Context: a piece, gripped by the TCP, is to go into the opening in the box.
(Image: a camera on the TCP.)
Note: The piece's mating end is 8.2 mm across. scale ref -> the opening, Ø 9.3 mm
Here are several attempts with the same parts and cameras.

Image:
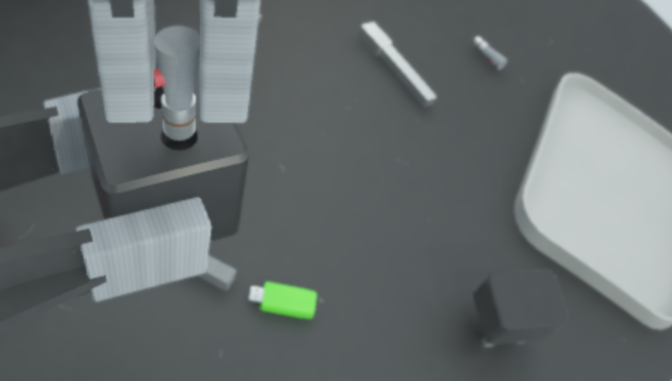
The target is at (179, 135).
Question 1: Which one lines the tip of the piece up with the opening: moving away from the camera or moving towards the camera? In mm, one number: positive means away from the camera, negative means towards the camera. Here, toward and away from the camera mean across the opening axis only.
0.0
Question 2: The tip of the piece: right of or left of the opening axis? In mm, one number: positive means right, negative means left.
0.0

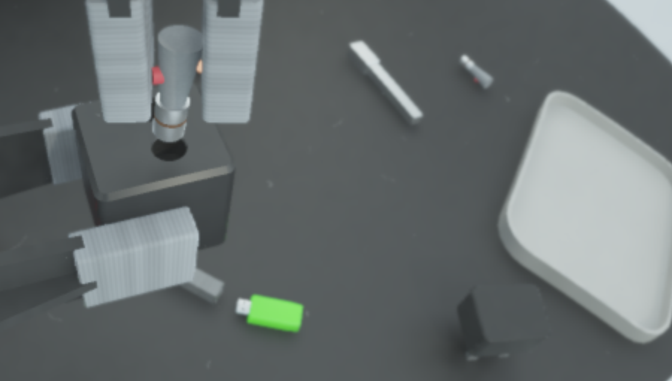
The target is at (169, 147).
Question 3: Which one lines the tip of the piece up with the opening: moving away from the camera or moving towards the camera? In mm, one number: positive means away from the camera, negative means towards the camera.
+2.9
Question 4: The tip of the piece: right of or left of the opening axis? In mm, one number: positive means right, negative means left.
-0.2

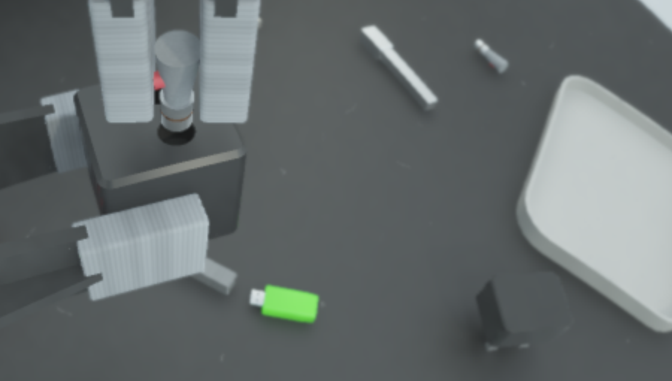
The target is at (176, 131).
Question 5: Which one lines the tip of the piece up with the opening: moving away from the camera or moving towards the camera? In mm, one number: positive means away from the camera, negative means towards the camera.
-3.5
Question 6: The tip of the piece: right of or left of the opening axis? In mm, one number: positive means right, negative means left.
+0.1

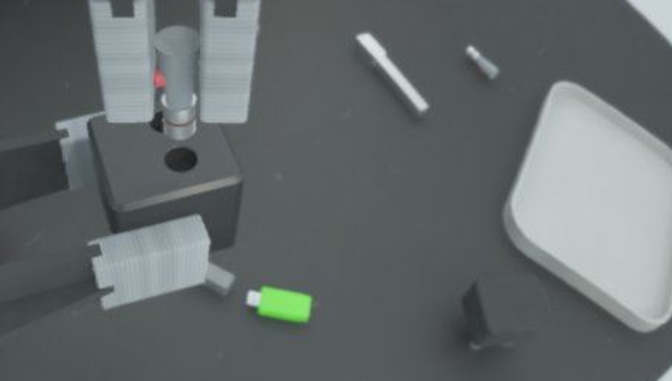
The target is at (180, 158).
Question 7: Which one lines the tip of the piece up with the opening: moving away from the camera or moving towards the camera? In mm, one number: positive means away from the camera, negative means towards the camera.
+4.8
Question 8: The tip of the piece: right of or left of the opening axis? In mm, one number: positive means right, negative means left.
-0.3

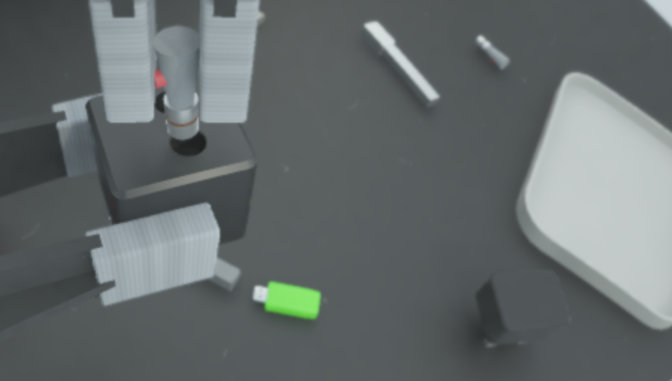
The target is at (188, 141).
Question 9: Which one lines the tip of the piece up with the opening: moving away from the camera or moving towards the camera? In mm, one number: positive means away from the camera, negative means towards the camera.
-0.9
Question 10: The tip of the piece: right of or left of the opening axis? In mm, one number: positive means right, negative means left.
-1.4

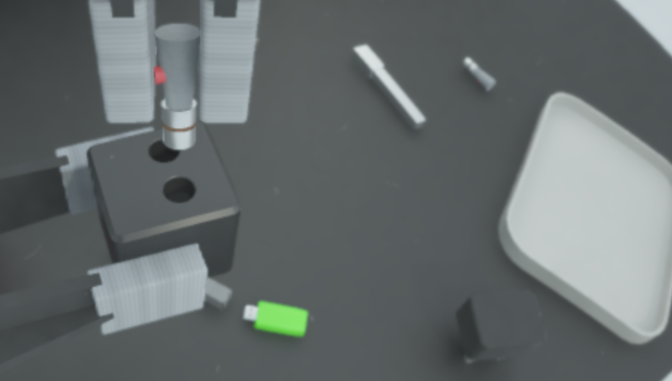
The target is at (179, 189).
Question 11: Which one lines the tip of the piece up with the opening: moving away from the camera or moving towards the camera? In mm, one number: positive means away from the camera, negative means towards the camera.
+4.2
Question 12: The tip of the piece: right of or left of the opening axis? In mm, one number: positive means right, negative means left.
+0.2

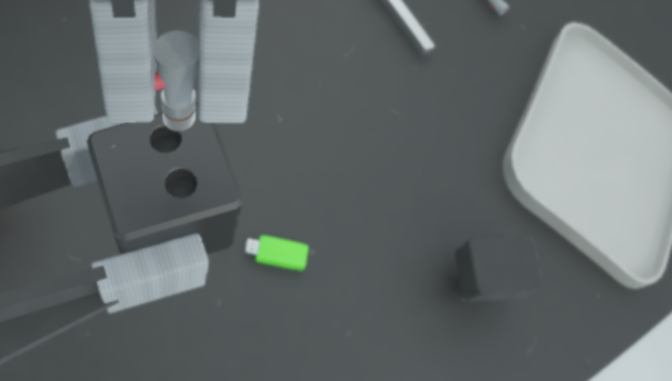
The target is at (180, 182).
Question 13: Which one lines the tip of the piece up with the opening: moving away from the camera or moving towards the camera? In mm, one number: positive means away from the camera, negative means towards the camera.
-7.1
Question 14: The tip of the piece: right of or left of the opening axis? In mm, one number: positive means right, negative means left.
-0.2

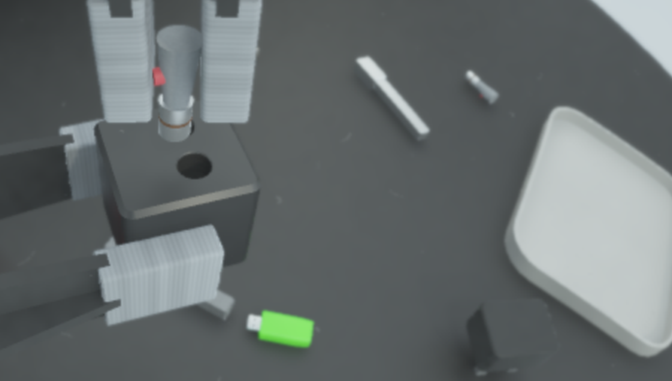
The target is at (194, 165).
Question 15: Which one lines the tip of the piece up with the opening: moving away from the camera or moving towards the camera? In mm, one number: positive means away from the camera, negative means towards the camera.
-1.0
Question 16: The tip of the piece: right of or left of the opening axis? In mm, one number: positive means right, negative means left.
-5.6
